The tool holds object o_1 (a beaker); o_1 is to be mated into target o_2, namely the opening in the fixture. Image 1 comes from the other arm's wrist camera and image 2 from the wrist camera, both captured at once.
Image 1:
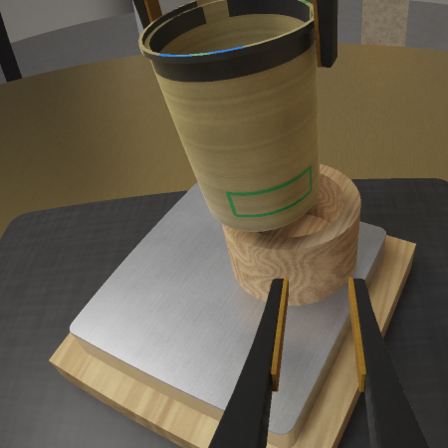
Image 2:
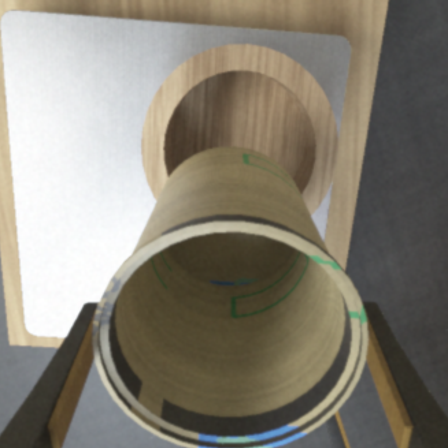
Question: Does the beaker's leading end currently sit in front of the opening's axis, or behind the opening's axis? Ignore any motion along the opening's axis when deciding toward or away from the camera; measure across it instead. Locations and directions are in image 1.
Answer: In front
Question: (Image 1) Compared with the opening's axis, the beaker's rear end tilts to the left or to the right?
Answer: Left
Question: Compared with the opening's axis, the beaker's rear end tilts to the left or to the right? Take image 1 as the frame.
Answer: Left
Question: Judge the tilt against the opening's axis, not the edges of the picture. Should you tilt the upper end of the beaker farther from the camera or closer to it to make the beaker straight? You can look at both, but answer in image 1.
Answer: farther
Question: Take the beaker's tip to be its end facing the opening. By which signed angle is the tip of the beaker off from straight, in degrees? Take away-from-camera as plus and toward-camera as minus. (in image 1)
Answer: +5.8°
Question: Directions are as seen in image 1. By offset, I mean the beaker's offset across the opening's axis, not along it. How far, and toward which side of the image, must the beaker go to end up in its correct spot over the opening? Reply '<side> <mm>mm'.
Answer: right 10mm
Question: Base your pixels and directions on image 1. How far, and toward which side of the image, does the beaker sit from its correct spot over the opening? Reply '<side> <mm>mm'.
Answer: left 10mm
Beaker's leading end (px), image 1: (262, 189)
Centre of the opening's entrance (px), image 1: (289, 199)
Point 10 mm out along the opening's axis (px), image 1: (288, 180)
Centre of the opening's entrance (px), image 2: (239, 153)
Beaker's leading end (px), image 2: (230, 221)
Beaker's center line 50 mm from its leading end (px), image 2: (230, 305)
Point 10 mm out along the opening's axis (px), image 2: (240, 158)
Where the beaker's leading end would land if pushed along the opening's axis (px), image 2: (229, 208)
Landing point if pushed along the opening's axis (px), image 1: (267, 223)
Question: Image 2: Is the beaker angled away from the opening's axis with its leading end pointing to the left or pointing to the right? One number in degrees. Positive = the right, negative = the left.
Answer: 0.4
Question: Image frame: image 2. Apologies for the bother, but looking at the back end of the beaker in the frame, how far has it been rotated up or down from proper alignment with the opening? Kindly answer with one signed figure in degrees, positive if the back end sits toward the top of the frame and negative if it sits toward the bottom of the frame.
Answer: -6.6°
